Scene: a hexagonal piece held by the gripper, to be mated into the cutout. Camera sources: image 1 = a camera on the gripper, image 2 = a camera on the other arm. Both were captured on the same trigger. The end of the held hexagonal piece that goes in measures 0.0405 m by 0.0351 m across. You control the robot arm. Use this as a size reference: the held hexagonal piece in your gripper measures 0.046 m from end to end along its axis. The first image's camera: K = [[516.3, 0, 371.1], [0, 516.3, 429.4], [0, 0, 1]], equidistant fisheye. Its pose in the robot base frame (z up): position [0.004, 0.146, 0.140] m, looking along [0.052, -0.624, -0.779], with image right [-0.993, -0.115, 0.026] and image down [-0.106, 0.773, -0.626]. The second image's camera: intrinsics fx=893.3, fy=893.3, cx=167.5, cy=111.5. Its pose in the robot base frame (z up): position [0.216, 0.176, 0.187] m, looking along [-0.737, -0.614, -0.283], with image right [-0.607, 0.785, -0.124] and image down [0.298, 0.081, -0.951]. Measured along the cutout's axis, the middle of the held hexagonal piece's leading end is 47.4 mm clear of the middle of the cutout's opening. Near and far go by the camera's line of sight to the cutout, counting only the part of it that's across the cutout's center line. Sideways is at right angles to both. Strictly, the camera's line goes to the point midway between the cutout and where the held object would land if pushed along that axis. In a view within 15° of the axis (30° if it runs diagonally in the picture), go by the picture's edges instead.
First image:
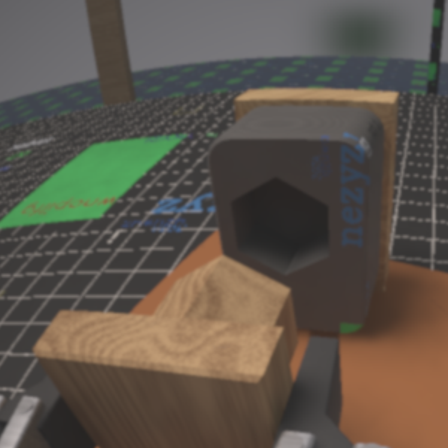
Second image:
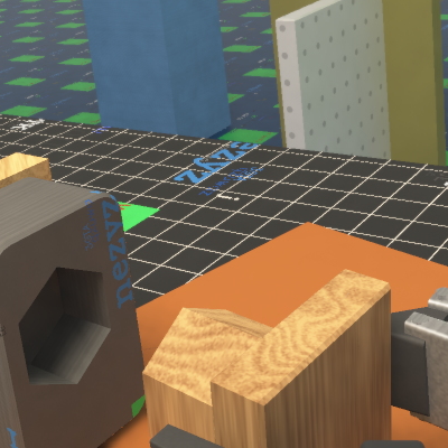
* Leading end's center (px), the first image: (236, 311)
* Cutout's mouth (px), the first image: (280, 228)
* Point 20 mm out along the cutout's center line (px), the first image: (262, 257)
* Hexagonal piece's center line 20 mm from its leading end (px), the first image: (211, 362)
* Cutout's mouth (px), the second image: (67, 326)
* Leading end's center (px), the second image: (188, 370)
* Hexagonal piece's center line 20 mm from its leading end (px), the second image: (247, 397)
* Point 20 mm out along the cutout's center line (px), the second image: (114, 343)
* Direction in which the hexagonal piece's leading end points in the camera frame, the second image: [-0.75, -0.16, 0.64]
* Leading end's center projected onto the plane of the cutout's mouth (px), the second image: (69, 328)
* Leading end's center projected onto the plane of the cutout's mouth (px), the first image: (282, 231)

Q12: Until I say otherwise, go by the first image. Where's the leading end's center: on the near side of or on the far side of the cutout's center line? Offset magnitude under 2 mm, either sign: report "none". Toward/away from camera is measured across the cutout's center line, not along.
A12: none

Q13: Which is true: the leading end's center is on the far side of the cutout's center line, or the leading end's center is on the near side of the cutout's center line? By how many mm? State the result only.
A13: 0 mm

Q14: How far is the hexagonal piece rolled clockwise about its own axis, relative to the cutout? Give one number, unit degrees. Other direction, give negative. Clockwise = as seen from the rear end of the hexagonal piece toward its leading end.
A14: -1

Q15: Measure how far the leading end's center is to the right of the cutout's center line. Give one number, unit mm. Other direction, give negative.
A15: 1

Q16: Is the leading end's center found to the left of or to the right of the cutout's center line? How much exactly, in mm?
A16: 1 mm right

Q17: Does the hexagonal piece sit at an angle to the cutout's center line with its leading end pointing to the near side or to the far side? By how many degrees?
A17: 4° to the near side

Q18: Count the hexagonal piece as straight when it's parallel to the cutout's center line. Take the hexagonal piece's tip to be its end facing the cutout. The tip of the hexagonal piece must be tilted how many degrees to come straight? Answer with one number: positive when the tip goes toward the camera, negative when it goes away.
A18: -4°

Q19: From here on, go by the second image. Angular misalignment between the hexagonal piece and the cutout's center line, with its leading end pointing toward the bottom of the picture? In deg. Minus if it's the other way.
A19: -4

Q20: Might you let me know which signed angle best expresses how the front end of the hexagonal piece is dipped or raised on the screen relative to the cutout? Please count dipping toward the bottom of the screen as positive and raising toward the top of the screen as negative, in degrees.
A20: -4°
